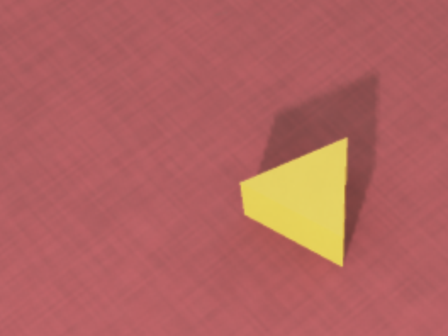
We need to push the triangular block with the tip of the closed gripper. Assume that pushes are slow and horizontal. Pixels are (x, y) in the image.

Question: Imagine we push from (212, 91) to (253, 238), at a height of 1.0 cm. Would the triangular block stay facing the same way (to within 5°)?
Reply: No
